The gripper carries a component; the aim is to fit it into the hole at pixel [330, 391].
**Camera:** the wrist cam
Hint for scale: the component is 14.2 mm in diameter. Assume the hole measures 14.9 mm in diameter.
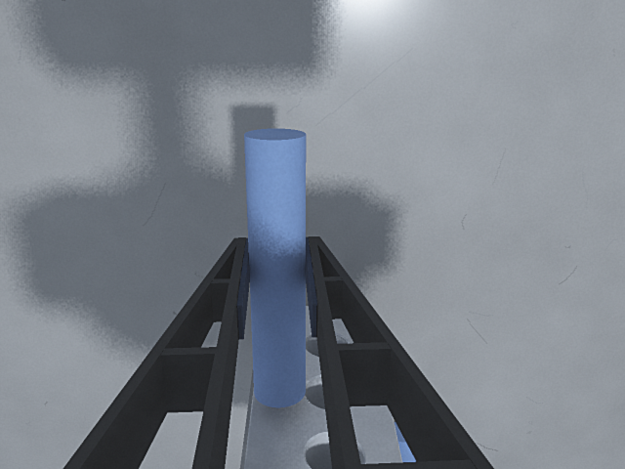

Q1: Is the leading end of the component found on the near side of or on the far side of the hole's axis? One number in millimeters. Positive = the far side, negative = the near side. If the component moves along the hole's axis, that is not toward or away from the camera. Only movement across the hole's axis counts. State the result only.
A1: -7.5

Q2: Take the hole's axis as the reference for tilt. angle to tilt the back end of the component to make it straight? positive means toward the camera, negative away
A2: +2°

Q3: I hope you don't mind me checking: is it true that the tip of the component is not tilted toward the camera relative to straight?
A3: No

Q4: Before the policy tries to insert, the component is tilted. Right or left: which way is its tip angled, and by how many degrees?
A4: Right, 5 degrees

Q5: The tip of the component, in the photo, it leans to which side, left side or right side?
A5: right

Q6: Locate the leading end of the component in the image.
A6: [279, 391]

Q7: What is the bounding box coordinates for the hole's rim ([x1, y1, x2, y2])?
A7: [304, 375, 355, 409]

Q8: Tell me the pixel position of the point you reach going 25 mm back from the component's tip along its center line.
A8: [278, 311]

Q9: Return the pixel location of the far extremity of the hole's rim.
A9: [330, 375]

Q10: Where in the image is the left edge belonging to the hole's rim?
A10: [304, 388]

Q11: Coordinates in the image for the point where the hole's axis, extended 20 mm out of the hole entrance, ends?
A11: [337, 333]

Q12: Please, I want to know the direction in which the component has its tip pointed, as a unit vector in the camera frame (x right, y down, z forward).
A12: [-0.01, 0.93, 0.36]

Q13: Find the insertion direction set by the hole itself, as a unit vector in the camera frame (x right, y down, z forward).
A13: [-0.09, 0.91, 0.40]

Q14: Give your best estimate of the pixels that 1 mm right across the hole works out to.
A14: 3.4

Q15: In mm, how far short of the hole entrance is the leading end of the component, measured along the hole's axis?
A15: 4.5 mm

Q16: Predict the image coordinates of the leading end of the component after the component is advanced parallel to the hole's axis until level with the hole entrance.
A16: [278, 403]
